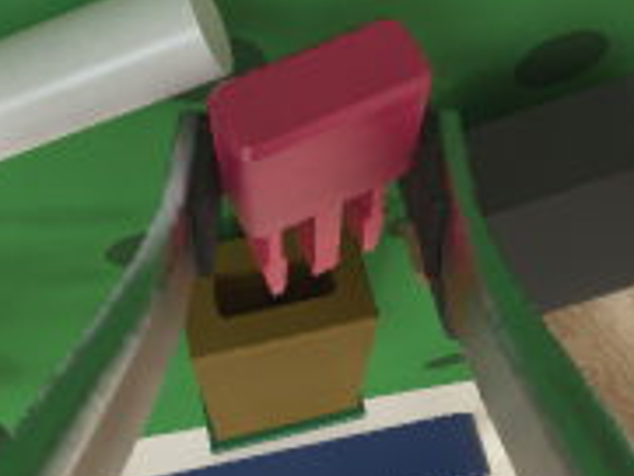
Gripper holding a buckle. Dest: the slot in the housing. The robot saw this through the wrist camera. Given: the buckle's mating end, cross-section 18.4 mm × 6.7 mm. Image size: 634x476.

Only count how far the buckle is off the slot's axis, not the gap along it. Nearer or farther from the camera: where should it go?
farther
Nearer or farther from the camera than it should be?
nearer
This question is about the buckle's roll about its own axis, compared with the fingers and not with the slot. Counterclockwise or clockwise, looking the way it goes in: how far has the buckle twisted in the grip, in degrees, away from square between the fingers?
counterclockwise, 26 degrees
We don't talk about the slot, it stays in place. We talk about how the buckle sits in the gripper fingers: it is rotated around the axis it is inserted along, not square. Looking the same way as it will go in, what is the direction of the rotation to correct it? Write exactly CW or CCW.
CW
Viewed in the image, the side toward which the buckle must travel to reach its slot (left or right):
Left
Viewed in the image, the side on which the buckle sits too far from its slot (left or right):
Right
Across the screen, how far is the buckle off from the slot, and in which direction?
6.4 mm to the right
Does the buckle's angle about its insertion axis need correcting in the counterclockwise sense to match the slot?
No.
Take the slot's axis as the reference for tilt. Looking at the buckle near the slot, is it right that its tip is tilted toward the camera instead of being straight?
No
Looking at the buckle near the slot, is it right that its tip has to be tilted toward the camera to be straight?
Yes
